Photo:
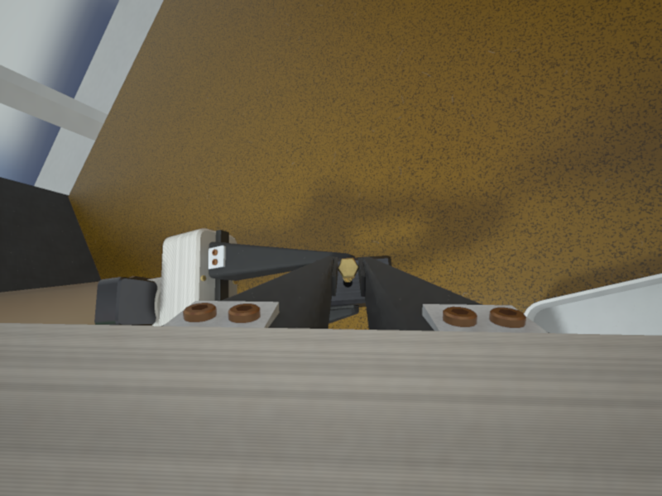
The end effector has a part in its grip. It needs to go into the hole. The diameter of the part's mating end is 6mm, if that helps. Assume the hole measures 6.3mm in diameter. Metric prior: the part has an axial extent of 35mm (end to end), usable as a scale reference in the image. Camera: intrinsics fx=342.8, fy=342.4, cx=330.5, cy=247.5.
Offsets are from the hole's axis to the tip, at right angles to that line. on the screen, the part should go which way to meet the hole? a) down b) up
a
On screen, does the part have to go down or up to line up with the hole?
Down
